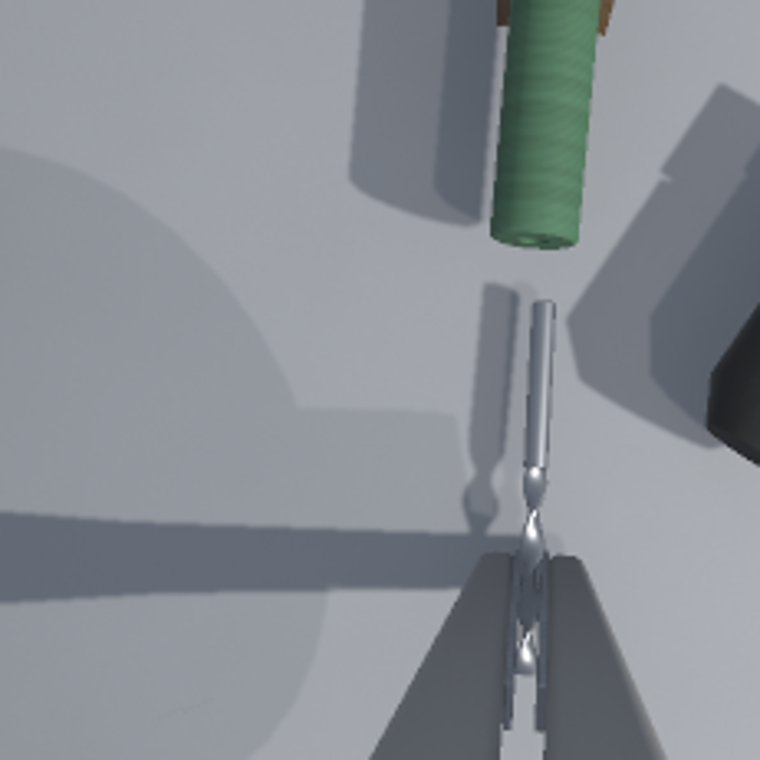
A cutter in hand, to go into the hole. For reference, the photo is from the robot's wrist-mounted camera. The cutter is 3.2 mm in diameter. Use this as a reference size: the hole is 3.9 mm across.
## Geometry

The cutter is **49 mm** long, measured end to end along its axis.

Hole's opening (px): [533, 241]
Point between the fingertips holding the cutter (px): [531, 570]
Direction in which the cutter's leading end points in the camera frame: [0.05, -1.00, 0.02]
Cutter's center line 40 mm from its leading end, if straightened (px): [516, 604]
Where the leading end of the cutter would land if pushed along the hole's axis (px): [548, 254]
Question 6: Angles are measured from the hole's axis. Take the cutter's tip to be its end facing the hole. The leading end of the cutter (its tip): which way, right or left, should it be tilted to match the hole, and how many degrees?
Right, 2°
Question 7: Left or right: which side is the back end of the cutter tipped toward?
Right
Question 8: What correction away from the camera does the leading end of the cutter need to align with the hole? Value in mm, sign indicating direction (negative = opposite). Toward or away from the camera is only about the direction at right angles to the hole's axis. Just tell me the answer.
-8
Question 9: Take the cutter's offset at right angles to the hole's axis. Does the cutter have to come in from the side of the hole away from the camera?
Yes
